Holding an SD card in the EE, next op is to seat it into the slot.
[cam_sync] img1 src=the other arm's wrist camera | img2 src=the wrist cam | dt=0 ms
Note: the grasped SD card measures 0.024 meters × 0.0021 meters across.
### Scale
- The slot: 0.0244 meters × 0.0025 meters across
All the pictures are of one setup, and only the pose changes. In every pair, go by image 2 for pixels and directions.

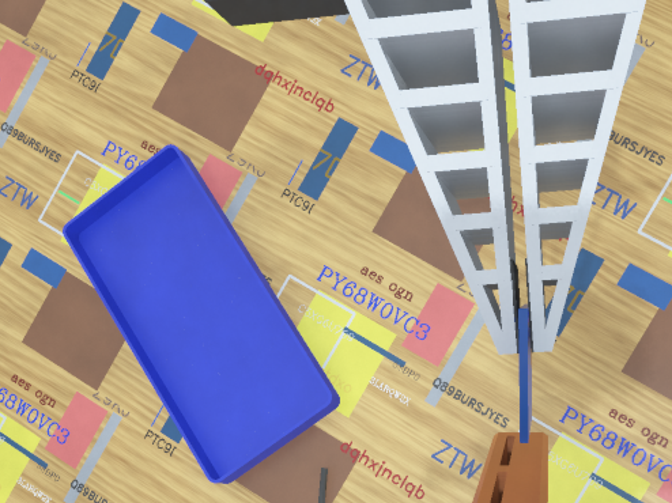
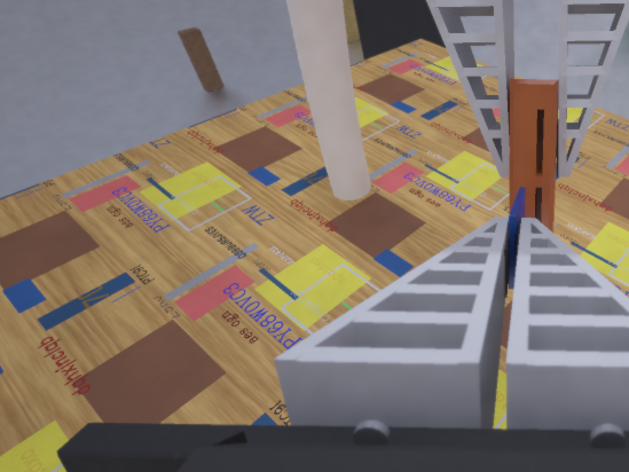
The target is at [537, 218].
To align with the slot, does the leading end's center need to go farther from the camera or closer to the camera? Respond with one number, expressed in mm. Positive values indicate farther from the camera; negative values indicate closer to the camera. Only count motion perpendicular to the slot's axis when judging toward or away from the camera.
+0.5
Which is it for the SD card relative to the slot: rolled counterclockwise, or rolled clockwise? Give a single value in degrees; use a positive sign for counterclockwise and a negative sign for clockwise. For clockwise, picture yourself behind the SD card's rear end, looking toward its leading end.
0
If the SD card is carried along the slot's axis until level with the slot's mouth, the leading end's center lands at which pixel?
[524, 213]

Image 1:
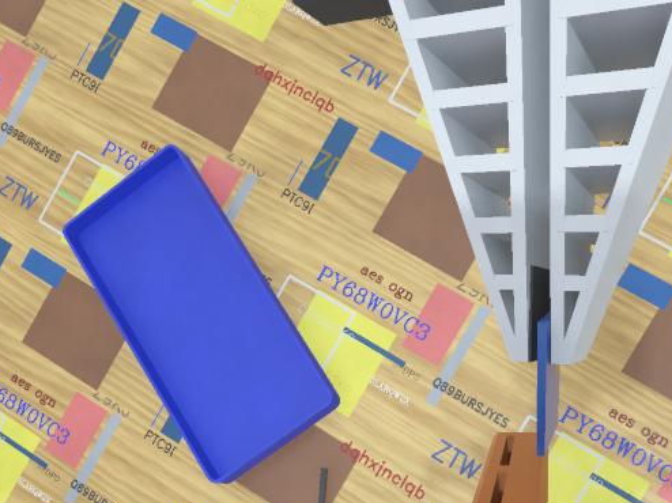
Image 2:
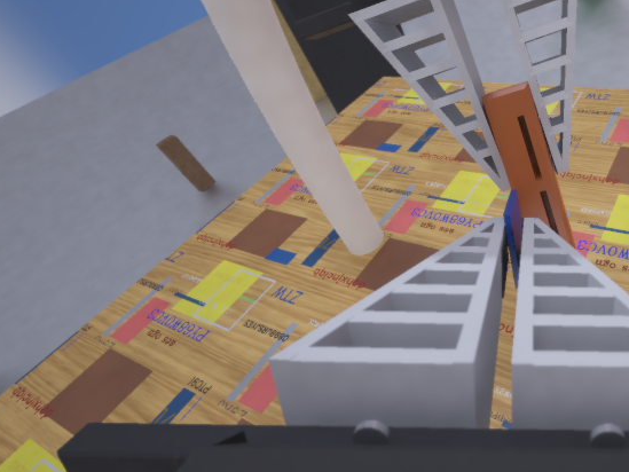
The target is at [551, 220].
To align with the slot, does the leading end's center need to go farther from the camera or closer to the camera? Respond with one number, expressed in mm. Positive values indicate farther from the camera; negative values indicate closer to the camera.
+1.7
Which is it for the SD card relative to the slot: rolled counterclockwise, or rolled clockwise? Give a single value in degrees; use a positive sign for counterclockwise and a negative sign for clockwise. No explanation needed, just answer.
-8
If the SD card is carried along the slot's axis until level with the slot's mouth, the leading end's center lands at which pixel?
[519, 216]

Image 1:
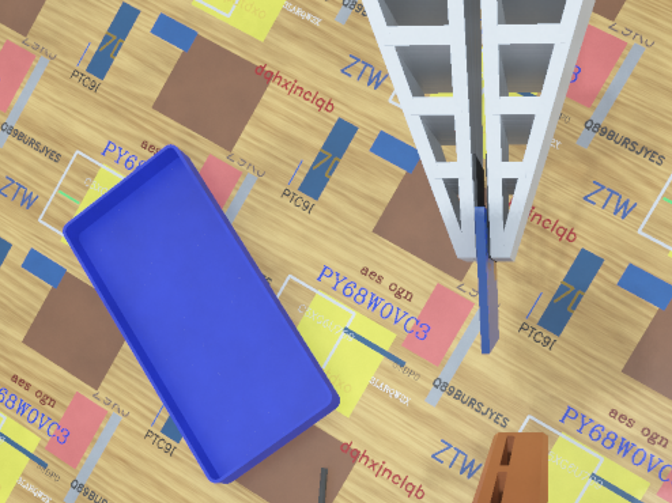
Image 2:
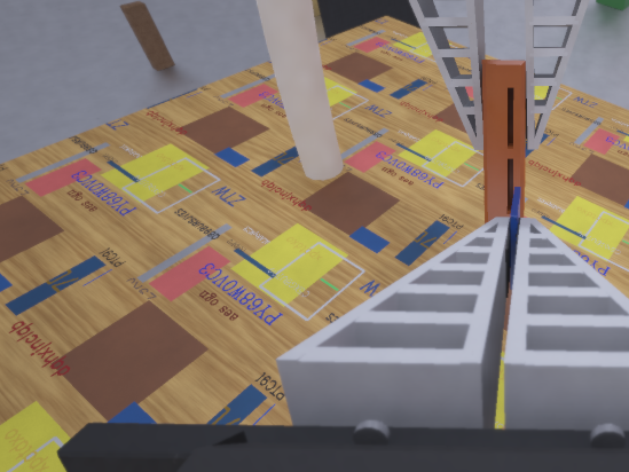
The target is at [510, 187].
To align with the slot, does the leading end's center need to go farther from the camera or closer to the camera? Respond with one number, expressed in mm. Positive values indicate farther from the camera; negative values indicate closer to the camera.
-3.2
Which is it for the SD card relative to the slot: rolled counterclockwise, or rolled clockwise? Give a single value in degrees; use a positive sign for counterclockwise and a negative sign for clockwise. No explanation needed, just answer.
0
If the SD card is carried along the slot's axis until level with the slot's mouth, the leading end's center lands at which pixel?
[519, 195]

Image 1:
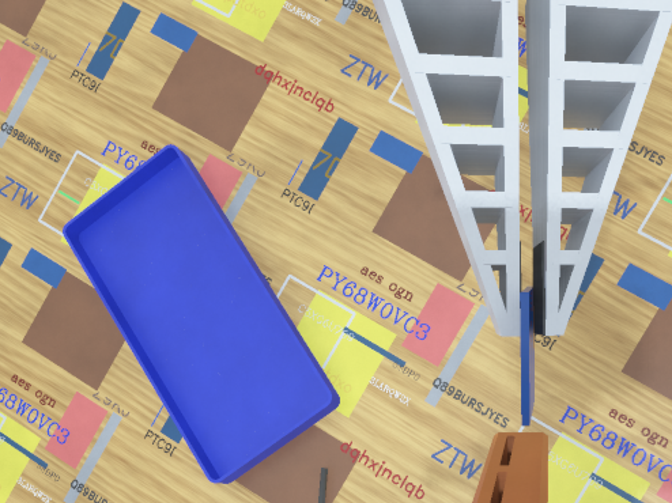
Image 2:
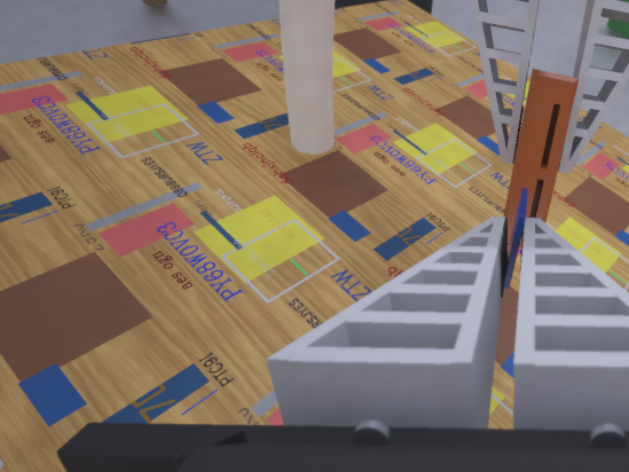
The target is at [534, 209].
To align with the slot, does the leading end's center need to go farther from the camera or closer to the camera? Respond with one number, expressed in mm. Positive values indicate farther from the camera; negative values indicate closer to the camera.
-0.9
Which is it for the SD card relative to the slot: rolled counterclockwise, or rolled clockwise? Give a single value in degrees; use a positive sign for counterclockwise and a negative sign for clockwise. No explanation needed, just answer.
-1
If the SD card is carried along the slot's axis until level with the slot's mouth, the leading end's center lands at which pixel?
[518, 210]

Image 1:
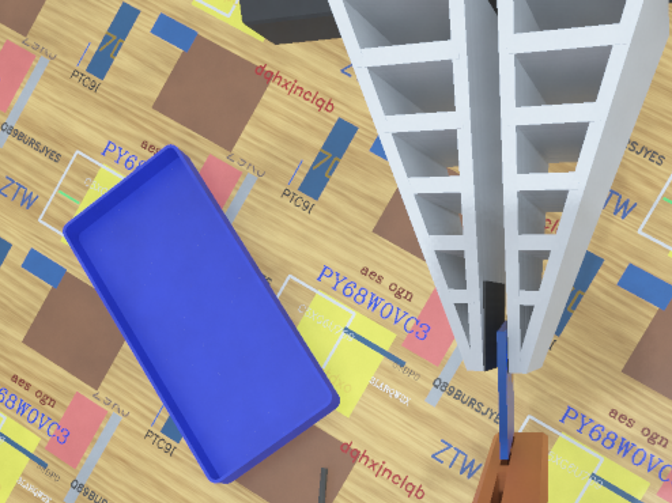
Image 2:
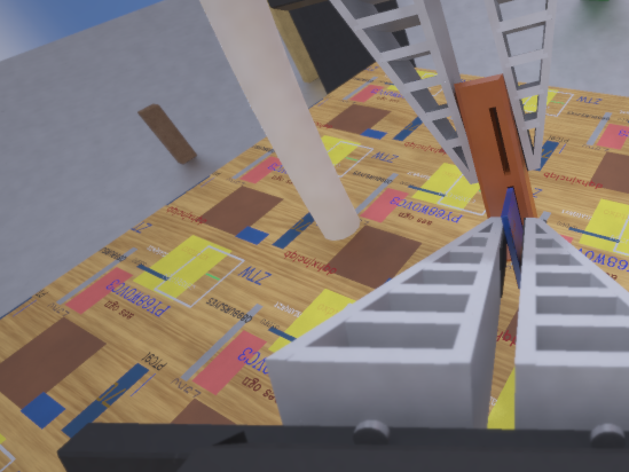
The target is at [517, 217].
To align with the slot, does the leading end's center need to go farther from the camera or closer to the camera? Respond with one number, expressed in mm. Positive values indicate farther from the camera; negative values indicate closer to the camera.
0.0
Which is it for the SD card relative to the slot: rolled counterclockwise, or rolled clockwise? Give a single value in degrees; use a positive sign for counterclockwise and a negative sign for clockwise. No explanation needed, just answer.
0
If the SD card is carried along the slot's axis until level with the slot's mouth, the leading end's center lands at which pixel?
[517, 217]
